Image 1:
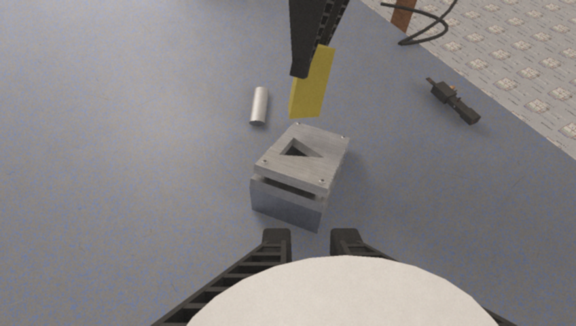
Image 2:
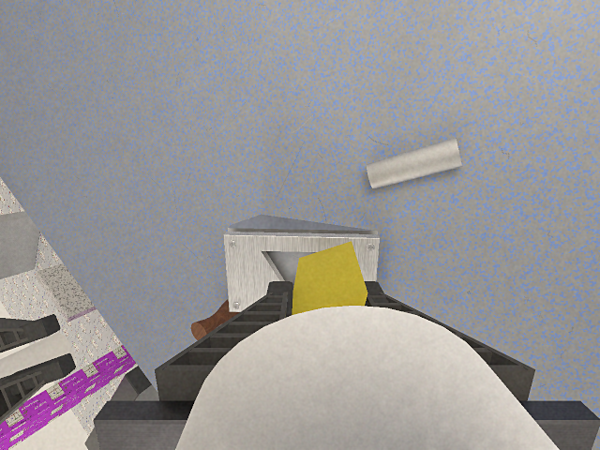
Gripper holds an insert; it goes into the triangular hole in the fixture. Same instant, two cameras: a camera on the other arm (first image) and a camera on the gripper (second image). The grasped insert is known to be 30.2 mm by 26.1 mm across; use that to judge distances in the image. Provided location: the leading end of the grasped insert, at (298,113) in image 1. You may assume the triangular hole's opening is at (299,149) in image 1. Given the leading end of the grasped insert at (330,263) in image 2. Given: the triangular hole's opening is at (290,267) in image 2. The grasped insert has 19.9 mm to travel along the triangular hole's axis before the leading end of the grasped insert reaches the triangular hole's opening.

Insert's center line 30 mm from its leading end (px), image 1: (306,78)
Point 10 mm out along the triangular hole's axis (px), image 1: (301,138)
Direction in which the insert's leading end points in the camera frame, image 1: [-0.18, 0.85, 0.49]
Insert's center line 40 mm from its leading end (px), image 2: (333,301)
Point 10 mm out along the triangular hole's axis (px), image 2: (288,274)
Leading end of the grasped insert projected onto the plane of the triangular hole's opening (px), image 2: (329,250)
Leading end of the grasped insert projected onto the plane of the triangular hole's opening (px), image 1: (294,134)
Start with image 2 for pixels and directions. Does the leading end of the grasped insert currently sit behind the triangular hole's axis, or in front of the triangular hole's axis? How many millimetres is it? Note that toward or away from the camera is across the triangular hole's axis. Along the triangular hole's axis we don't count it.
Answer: In front, 13.7 mm
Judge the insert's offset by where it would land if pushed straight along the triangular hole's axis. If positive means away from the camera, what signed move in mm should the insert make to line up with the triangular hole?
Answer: +13.7 mm
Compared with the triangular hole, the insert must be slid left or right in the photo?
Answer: Left
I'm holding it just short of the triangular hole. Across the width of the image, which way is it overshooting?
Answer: To the right.
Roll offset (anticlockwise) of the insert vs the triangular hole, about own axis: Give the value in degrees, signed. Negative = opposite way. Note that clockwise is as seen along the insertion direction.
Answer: 21
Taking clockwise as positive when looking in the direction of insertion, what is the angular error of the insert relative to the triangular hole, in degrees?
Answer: -21°
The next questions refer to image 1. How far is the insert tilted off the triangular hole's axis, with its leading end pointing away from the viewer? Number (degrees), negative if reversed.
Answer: 0
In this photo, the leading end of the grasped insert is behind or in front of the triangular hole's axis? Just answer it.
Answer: Behind
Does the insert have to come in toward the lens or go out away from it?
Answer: in
